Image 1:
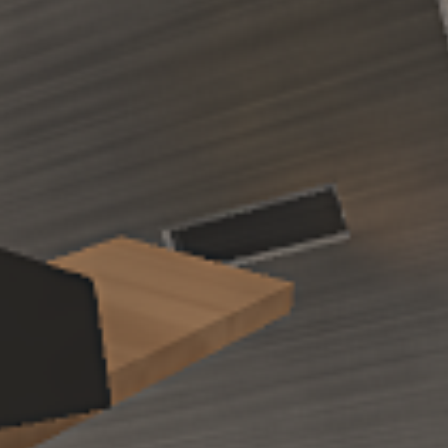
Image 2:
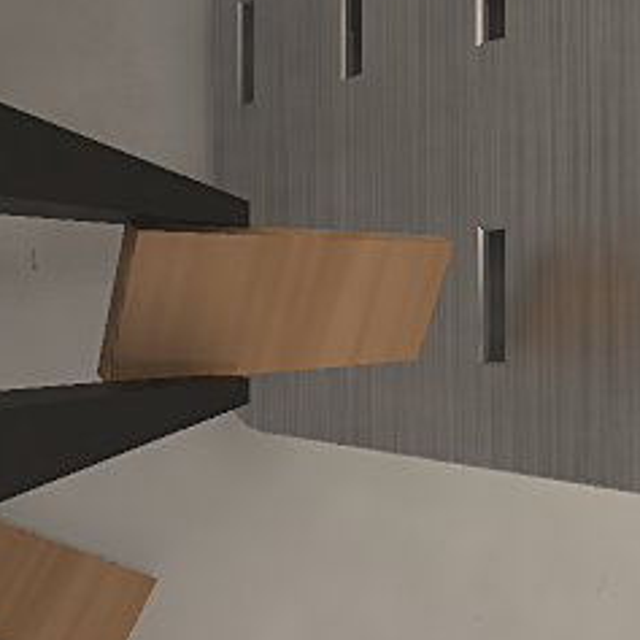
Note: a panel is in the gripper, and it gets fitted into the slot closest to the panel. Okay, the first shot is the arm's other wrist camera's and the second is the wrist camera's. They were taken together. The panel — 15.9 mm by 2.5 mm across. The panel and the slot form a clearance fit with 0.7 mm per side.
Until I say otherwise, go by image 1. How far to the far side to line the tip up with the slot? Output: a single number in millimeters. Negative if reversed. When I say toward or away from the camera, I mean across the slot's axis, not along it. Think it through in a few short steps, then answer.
Image 1: tip at (206, 273), slot at (253, 233)
Image 2: tip at (429, 298), slot at (491, 295)
Let g be the gap along the axis, d the offset away from image 1's camera, and s the offset downward in image 1
s ≈ 1.9 mm
In image 1 it looks 4.6 mm out along the axis: 0.53 g + 0.85 d - 0.01 s = 4.6
In image 2 it looks 7.6 mm out along the axis: 0.68 g + 0.05 d + 0.73 s = 7.6
Solving: g = 9.2 mm, d = -0.3 mm
Answer: 0.3
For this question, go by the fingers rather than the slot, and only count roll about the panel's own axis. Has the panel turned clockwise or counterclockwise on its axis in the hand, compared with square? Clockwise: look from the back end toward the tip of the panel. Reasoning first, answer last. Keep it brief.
Across its tip, its midline runs from (204, 287) to (207, 258)
Square in the fingers, that would run from (210, 287) to (201, 258)
So it's rolled about 26° clockwise
Answer: clockwise
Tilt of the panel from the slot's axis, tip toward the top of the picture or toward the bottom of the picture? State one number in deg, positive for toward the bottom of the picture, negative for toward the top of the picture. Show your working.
Tip at (206, 273)
10 mm back along its center line: (136, 302)
If it were straight, that would be at (133, 298)
The difference has a component of 4.8 px toward the bottom of the picture
At about 13.49 px/mm, that's 4.8 / 13.49 = 0.4 mm
Its back end leans asin(0.4 / 10) = 2° that way, so its tip points toward the top of the picture
Answer: -2
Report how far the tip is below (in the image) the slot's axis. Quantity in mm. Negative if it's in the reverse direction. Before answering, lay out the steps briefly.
Tip at (206, 273), slot at (253, 233)
Gap along the axis ≈ 9.1 mm
Pushed straight in, it lands at (263, 253)
Its miss has a component of 22.5 px toward the bottom of the picture
Scale that way ≈ 11.59 px/mm
Offset = 22.5 / 11.59 = 1.9 mm
Answer: 1.9
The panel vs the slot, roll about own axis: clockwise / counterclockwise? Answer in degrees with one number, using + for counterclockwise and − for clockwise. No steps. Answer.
-26
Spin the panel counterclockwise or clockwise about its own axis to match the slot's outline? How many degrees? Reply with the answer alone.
counterclockwise, 26°
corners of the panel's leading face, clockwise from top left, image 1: (123, 236), (295, 282), (291, 311), (121, 264)
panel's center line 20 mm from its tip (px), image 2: (286, 301)
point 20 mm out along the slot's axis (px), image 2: (370, 295)
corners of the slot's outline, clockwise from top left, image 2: (480, 229), (502, 228), (502, 362), (480, 361)
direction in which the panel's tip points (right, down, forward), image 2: [0.65, -0.02, 0.76]
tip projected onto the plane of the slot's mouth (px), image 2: (480, 298)
